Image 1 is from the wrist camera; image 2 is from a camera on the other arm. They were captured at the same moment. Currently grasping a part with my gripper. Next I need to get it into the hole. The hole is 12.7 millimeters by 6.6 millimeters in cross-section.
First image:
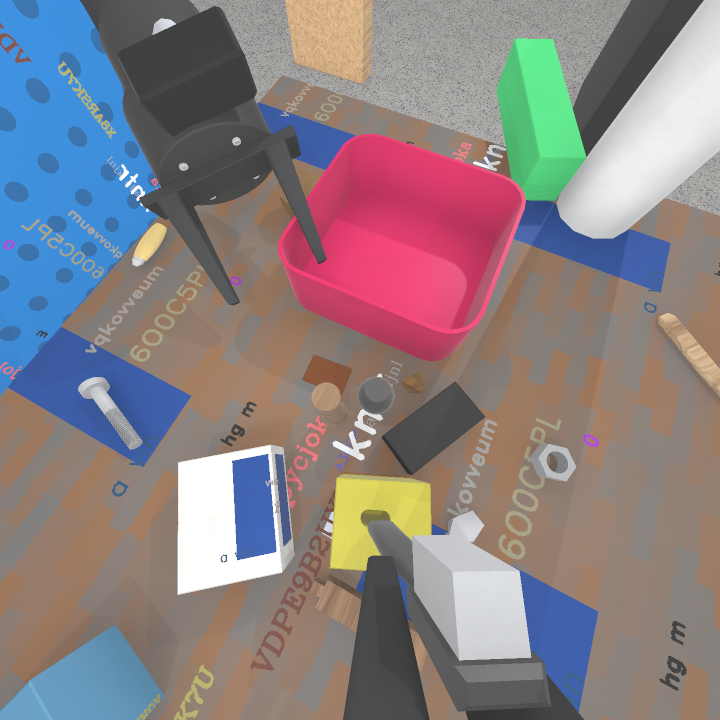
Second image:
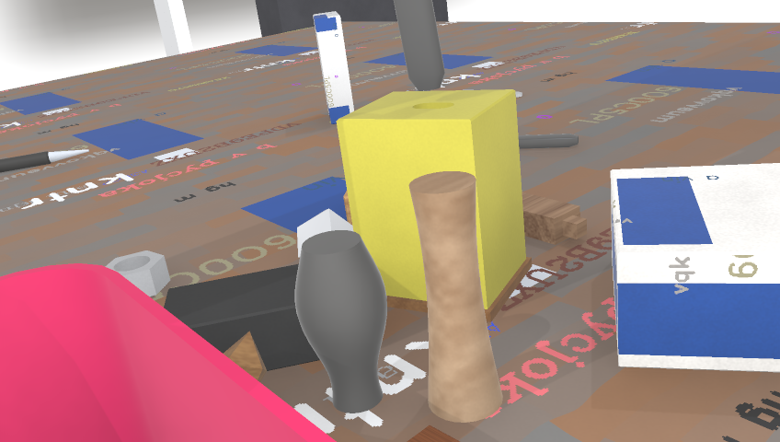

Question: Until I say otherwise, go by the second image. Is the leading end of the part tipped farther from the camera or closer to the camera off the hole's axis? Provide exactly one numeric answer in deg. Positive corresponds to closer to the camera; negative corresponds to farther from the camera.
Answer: 2.1
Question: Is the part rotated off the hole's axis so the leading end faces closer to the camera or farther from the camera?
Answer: Closer
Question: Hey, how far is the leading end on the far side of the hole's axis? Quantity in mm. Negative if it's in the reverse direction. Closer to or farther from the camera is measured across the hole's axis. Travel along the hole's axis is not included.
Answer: 2.3
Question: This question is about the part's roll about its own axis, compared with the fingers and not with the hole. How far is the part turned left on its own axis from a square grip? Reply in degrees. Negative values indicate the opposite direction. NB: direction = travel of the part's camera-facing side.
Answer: 0.0
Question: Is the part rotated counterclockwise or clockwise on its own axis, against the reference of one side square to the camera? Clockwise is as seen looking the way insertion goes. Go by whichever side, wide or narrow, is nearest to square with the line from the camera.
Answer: Clockwise
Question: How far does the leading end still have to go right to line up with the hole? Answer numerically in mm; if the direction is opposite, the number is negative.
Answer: 0.6
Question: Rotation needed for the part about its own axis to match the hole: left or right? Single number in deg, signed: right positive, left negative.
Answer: -2.7
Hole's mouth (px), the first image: (375, 518)
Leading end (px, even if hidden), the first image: (379, 525)
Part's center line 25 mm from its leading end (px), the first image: (390, 540)
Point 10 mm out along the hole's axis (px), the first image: (376, 522)
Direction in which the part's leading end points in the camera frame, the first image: [-0.08, 0.32, 0.94]
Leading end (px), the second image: (429, 89)
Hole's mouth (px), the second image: (433, 105)
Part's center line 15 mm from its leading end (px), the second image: (419, 36)
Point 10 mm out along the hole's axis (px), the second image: (429, 70)
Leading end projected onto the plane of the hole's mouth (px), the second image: (430, 104)
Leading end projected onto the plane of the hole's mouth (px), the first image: (379, 523)
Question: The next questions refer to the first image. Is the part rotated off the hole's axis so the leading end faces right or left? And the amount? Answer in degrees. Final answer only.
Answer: 5.0° left
